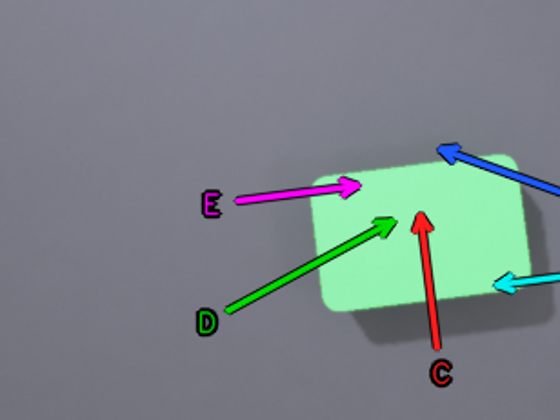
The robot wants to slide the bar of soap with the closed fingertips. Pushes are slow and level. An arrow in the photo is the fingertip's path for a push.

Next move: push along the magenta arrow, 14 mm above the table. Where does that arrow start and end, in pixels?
From [237, 200] to [357, 185]

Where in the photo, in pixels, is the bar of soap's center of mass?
[421, 231]

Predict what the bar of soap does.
It slides, and turns clockwise by about 10° (seen from above).
